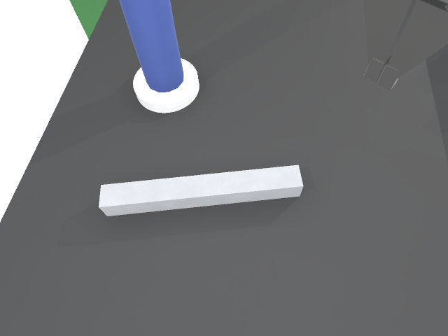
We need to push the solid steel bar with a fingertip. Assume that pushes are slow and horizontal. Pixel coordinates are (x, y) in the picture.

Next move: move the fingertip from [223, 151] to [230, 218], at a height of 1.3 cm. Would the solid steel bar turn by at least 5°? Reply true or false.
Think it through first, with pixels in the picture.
In the picture, it goes mostly down.
The center of mass is at [202, 190].
The push's line passes right of the center of mass.
Pushing down, right of the center of mass, turns it clockwise.
Answer: true
